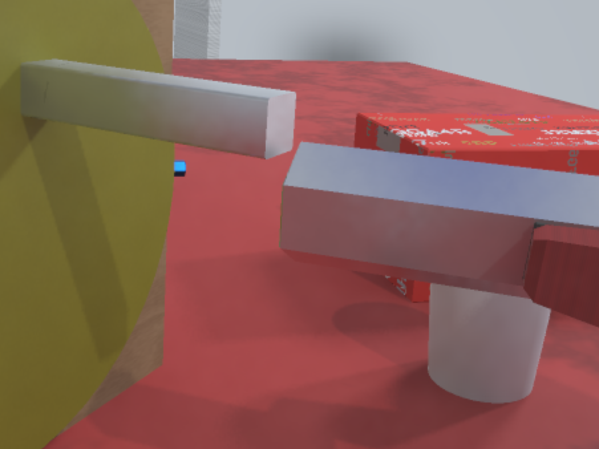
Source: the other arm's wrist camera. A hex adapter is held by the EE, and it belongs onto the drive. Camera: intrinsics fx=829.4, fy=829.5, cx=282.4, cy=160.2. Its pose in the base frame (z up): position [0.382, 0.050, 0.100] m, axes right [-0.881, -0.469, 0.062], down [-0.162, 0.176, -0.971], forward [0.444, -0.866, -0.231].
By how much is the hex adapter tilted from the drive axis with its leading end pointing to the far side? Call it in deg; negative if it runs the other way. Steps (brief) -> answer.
If it were straight, the hex adapter would be seen about 66° from end-on
It's seen about 75° from end-on
Its tail end leans 75 - 66 = 9° to the far side, so its leading end points to the near side
Answer: -9
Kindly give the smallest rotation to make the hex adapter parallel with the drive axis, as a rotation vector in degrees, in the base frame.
[0, -1, -9]
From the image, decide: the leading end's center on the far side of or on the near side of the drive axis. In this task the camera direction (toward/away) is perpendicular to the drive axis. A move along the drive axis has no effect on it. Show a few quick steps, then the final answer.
Leading end at [296, 202], drive at [280, 125]
Gap along the axis ≈ 4.2 mm
Pushed straight on, it lands at [272, 197]
Its miss has a component of 4.4 px to the far side
Scale that way ≈ 2.78 px/mm
Offset = 4.4 / 2.78 = 1.6 mm
Answer: far side
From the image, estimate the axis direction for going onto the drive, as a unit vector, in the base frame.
[1.00, 0.02, 0.00]
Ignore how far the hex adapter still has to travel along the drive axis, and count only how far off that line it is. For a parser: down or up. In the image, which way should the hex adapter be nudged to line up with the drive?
up
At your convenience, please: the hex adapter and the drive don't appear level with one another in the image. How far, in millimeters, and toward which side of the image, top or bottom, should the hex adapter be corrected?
Toward the top, 11.4 mm
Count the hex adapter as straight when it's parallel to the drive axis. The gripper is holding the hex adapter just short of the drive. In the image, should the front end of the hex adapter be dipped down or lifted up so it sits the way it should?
up
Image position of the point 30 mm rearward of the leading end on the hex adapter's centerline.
[495, 229]
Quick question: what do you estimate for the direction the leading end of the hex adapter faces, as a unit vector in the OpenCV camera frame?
[-0.95, -0.12, 0.29]
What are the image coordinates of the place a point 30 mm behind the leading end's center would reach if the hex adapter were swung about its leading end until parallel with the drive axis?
[489, 241]
